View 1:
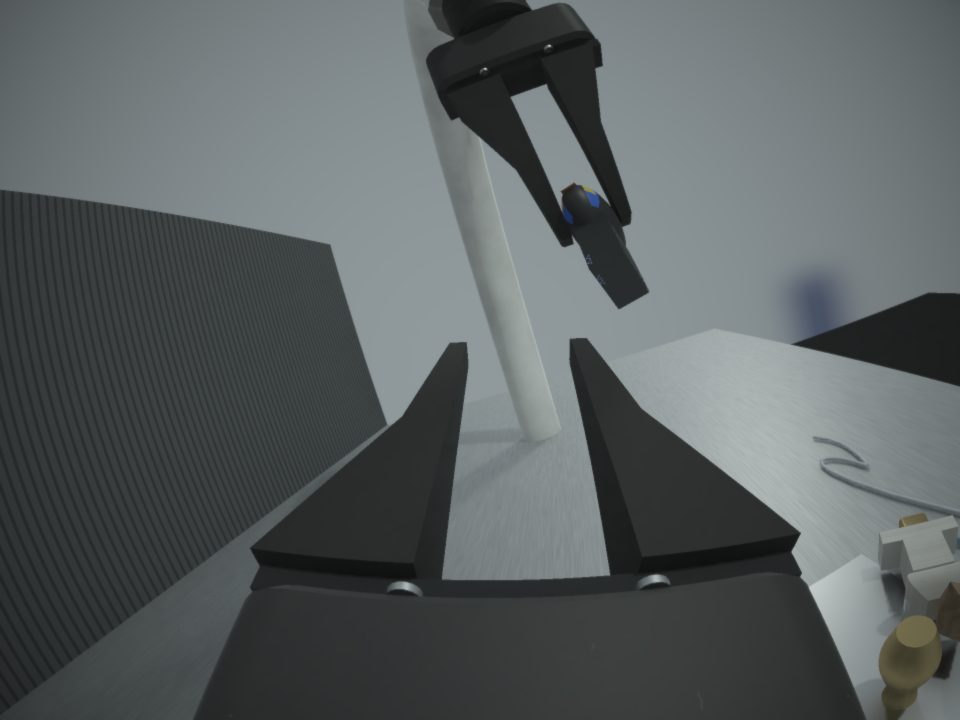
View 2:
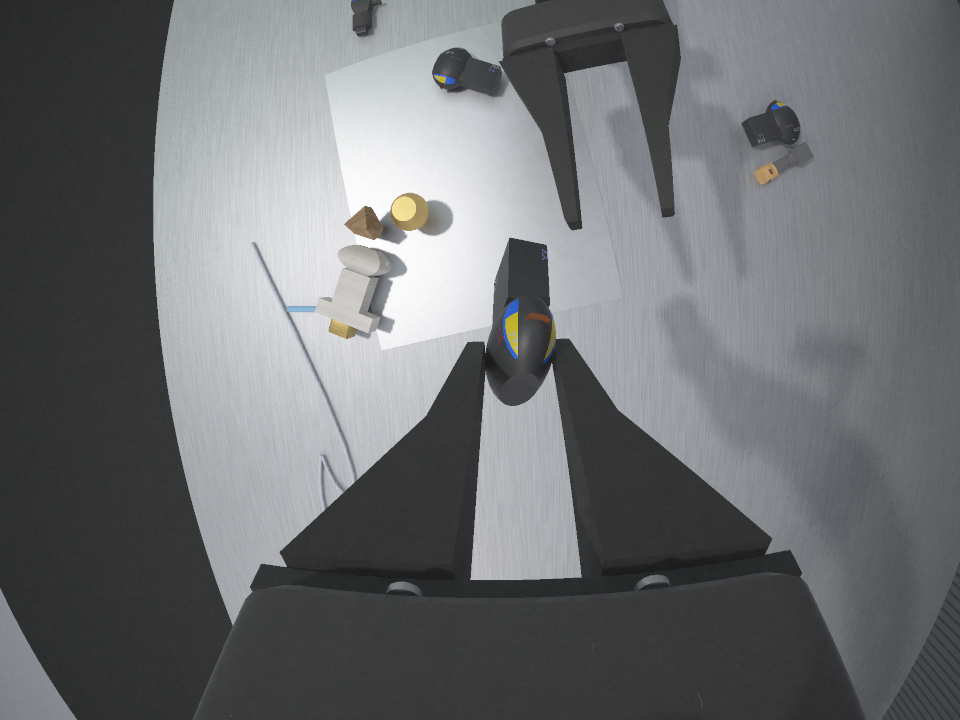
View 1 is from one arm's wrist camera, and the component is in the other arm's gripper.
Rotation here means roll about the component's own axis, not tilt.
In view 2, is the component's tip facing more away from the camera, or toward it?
Away

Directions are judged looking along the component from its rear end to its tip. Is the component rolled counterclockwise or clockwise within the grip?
Clockwise
